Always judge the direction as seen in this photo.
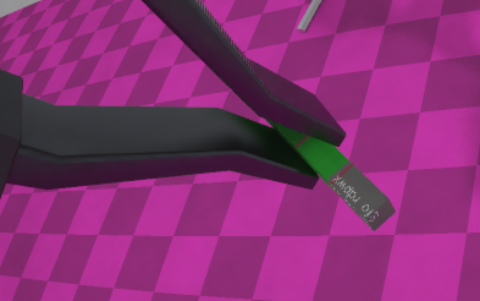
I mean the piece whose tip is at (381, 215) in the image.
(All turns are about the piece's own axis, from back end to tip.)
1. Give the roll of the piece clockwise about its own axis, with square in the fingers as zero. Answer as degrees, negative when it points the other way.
+28
